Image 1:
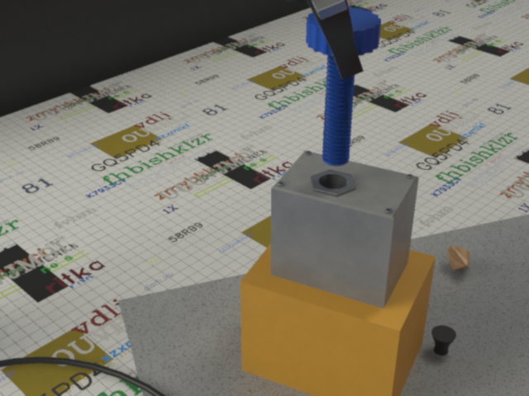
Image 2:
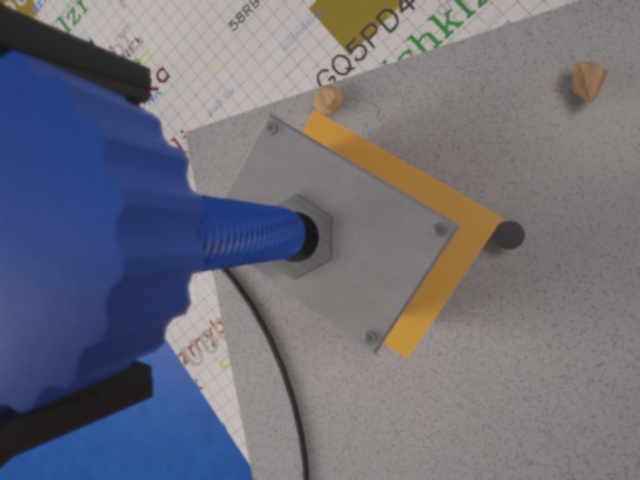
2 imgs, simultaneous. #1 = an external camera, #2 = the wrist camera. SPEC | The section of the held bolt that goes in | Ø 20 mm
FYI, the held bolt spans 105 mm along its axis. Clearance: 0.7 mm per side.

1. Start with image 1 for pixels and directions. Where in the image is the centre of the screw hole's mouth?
(333, 181)

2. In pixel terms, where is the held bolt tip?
(335, 159)

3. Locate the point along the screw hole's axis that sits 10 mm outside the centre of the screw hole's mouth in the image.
(333, 169)

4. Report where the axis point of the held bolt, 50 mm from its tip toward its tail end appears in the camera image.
(339, 96)

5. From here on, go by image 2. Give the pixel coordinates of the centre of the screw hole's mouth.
(294, 237)

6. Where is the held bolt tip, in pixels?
(281, 233)

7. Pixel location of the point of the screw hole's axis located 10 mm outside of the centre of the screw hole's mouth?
(285, 237)

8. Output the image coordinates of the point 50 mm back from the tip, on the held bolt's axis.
(207, 233)

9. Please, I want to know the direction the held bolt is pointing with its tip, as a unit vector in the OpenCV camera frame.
[0.28, -0.02, 0.96]

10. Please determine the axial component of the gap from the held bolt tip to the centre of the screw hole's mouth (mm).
17.3 mm

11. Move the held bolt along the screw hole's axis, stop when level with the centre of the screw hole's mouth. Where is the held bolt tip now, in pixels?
(297, 233)

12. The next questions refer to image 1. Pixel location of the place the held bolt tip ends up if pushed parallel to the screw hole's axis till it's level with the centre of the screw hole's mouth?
(334, 180)

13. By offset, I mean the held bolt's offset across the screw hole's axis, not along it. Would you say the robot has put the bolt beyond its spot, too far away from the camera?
Yes

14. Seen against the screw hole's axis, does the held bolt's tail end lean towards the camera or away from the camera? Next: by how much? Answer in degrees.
0 degrees

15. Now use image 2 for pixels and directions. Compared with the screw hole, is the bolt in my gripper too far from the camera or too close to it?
It's too close to the camera.

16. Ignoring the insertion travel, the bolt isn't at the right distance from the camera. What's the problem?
It's too close to the camera.
